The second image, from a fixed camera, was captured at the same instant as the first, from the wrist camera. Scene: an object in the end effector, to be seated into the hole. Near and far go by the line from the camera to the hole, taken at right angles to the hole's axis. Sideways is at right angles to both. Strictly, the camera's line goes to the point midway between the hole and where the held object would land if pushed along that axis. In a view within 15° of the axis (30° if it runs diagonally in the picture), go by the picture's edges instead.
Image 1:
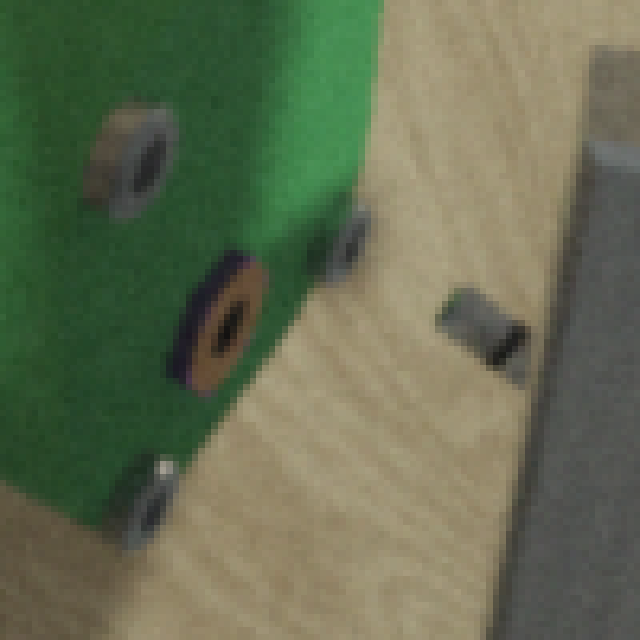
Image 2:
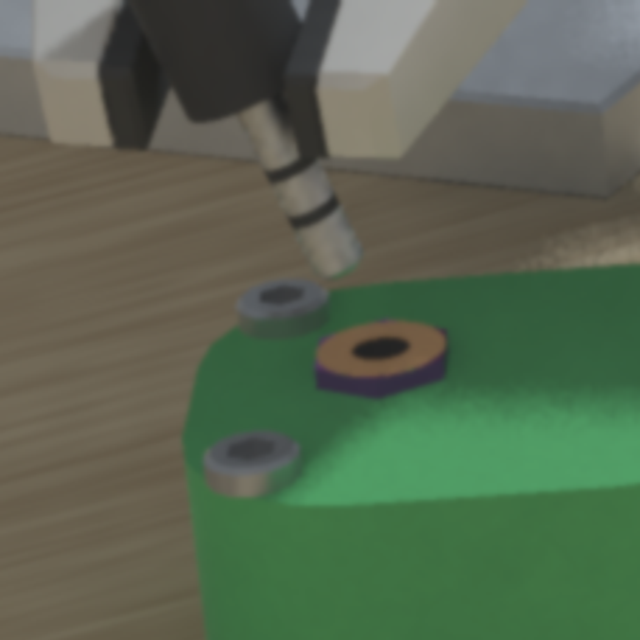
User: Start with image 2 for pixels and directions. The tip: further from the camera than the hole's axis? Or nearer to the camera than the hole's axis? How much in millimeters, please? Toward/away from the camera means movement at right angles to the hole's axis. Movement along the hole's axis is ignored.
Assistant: 9.4 mm nearer
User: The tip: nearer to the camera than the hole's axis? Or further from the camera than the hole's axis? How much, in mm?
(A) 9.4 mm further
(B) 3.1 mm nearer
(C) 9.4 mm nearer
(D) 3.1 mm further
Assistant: C
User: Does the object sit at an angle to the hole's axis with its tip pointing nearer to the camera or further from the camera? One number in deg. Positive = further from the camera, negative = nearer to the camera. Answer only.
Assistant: -4
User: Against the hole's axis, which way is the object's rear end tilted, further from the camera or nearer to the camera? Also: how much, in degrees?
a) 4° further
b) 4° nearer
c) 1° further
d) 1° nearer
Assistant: a
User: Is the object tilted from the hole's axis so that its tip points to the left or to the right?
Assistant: right
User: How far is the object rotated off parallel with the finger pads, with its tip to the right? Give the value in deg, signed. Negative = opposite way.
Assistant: 22
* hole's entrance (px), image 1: [228, 328]
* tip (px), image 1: [446, 301]
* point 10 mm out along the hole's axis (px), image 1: [374, 396]
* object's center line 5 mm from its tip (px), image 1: [510, 349]
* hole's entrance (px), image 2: [380, 349]
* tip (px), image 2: [342, 270]
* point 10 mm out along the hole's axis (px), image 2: [366, 212]
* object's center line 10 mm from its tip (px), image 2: [278, 138]
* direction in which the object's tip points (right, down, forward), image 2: [0.46, 0.81, 0.37]
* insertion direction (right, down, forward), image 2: [0.15, 0.86, 0.49]
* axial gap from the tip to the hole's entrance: 10.0 mm
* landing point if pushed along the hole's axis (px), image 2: [357, 409]
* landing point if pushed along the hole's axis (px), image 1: [305, 237]
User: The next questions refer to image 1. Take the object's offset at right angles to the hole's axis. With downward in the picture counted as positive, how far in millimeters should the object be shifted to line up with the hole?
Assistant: +7.1 mm
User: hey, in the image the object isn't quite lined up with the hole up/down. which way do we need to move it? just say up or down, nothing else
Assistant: down
